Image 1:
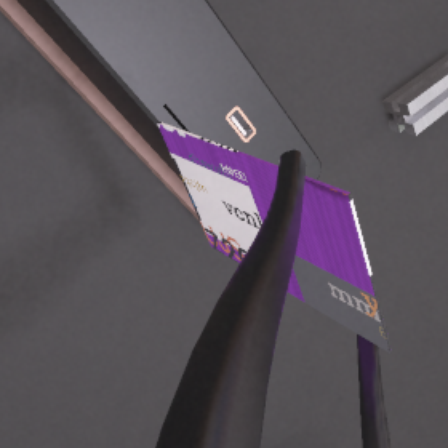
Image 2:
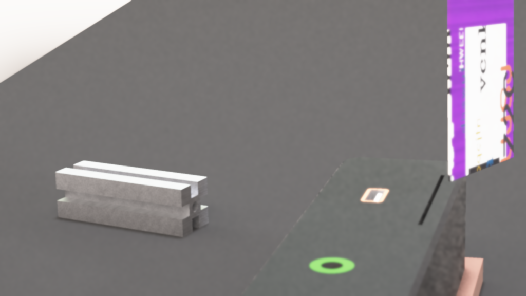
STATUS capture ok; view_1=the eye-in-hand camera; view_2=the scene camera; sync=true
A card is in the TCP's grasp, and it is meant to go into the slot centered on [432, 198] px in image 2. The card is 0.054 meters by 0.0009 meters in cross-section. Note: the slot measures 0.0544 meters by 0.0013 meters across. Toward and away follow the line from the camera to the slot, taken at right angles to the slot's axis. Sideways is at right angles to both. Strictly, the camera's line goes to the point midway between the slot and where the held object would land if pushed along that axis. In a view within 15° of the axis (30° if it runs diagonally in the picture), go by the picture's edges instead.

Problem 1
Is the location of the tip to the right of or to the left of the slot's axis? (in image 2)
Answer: right

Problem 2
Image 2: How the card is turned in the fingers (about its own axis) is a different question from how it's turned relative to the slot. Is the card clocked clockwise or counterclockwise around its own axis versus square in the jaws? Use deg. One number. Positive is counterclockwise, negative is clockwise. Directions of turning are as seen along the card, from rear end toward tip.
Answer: -1.6

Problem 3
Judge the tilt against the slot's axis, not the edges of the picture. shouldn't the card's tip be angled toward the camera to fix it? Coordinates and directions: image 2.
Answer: no

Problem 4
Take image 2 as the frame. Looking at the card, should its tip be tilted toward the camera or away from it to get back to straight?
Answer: away

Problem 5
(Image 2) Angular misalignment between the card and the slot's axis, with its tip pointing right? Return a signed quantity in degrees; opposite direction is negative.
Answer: 1.2

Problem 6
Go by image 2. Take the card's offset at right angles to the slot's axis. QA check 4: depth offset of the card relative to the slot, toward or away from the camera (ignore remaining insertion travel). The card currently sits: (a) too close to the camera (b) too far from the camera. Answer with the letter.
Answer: a

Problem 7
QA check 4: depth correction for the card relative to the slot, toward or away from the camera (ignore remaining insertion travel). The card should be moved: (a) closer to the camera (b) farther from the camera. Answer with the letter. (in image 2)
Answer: b

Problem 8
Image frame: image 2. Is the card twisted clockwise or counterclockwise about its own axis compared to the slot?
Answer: clockwise
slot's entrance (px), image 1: (209, 157)
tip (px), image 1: (186, 187)
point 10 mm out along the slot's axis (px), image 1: (222, 162)
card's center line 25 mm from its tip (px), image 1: (228, 208)
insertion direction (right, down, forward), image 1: [-0.62, -0.15, 0.77]
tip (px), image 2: (482, 168)
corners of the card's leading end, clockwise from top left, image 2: (450, 180), (509, 157), (512, 158), (453, 181)
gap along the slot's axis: 11.6 mm
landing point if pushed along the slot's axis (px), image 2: (482, 204)
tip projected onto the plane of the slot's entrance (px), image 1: (172, 181)

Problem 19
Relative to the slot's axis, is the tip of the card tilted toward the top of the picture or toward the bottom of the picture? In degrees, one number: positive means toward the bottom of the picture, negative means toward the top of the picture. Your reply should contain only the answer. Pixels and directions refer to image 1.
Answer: -0.9

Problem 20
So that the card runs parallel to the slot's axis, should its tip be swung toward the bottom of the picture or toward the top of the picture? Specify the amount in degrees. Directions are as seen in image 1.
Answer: 0.9 deg down

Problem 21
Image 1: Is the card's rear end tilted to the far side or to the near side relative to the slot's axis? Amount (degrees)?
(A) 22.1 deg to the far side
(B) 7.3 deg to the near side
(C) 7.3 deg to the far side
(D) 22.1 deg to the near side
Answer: C

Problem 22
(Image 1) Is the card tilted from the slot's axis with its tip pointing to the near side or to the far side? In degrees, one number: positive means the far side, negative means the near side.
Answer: -7.3
